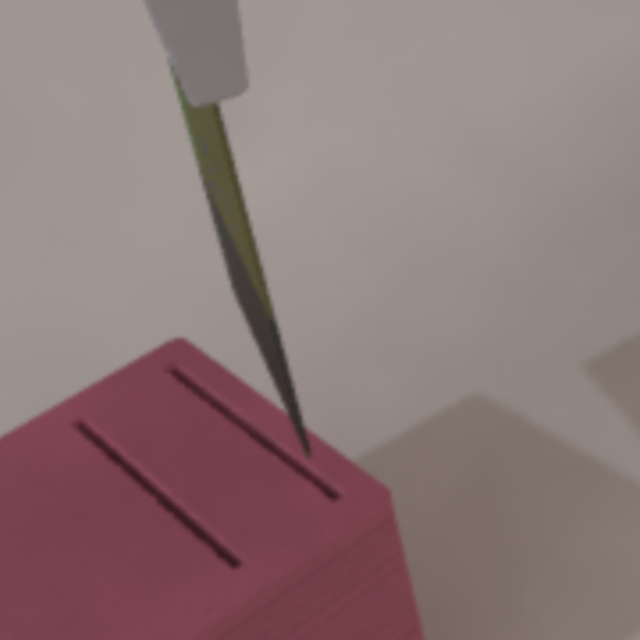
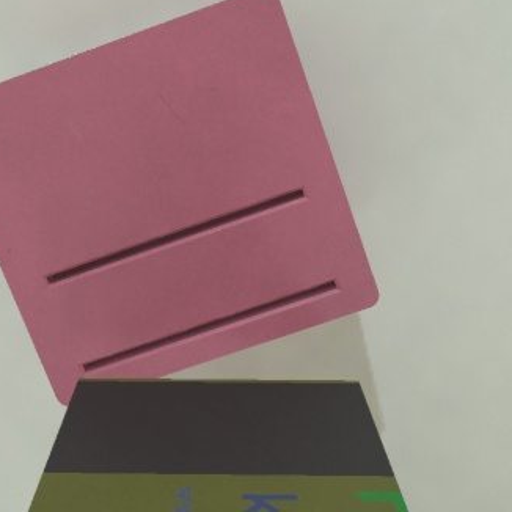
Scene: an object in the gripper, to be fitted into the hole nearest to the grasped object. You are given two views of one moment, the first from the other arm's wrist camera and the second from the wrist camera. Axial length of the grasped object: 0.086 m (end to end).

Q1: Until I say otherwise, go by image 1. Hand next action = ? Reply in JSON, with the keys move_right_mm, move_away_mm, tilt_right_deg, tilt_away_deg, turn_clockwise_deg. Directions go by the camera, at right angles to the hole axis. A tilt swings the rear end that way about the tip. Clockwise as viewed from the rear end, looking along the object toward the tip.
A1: {"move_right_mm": -6.4, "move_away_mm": -2.6, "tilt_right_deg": 0, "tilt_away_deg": 0, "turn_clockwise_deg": -20}
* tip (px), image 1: (270, 369)
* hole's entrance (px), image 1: (248, 426)
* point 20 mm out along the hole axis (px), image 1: (223, 339)
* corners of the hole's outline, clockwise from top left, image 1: (168, 369), (176, 365), (340, 491), (332, 497)
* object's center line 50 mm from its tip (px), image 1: (203, 127)
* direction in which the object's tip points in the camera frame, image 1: [0.13, 0.83, 0.54]
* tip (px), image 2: (218, 380)
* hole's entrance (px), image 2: (208, 328)
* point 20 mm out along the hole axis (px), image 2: (206, 377)
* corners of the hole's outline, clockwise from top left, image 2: (84, 365), (332, 282), (334, 290), (87, 373)
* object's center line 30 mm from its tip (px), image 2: (218, 481)
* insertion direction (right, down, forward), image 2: [0.01, -0.17, 0.99]
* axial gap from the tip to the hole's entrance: 9 mm
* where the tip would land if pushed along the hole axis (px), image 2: (218, 358)
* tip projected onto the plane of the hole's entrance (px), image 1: (280, 407)
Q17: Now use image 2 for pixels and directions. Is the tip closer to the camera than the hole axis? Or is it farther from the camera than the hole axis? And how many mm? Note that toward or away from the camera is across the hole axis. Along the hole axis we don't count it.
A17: farther, 7 mm
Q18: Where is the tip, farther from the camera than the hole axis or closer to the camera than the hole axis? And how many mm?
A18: farther, 7 mm
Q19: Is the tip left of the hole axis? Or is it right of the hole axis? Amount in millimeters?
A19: right, 2 mm
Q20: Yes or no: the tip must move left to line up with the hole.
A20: yes
